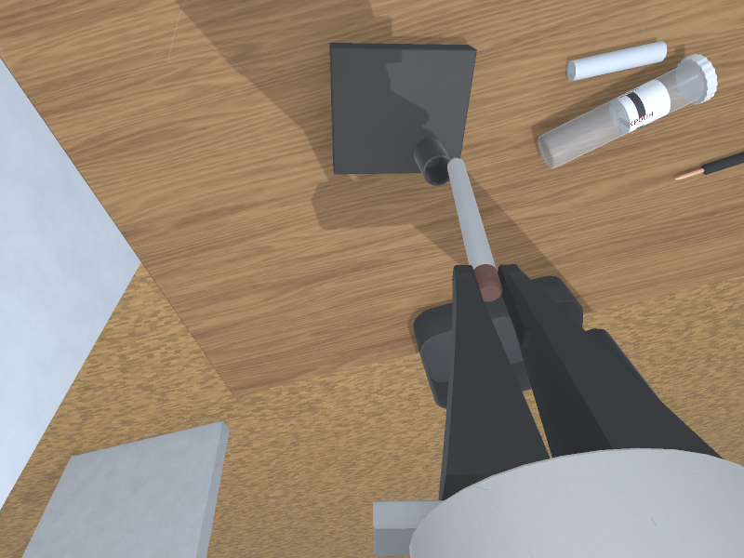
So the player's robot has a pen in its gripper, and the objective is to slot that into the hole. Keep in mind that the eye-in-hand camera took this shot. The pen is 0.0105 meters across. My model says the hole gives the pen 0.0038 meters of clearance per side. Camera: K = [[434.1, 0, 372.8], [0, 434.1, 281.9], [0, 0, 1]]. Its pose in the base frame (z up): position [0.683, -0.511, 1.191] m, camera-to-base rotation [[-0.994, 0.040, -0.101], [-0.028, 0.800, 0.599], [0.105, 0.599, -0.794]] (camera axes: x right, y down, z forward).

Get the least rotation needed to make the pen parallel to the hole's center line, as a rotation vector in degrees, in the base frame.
[2, -8, 0]
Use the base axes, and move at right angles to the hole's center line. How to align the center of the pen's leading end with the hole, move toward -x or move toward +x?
+x
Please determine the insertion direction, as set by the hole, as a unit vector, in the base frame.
[0.00, 0.00, -1.00]
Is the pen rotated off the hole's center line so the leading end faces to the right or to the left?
right
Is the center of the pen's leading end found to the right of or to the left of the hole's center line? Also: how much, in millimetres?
6 mm right
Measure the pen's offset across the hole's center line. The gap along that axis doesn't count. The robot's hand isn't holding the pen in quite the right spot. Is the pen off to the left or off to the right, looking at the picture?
It's off to the right.
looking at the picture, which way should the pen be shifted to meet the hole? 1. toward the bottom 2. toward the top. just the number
1
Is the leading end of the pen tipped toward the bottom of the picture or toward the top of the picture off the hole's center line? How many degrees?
2 degrees up
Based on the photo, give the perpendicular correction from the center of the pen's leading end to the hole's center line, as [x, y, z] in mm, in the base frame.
[5.2, 13.8, 0.0]
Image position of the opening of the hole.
[438, 170]
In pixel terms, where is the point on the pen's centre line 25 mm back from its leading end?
[457, 174]
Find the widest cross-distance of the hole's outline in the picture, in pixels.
28
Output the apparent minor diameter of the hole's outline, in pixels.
24
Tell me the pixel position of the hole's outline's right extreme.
[451, 170]
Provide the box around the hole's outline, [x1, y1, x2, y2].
[425, 158, 451, 183]
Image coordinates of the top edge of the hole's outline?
[440, 157]
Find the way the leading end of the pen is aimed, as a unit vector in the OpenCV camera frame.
[0.04, -0.62, 0.78]
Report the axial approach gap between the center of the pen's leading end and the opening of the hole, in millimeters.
12
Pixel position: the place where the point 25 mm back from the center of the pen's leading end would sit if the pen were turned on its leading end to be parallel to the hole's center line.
[464, 173]
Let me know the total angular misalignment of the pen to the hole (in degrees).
8
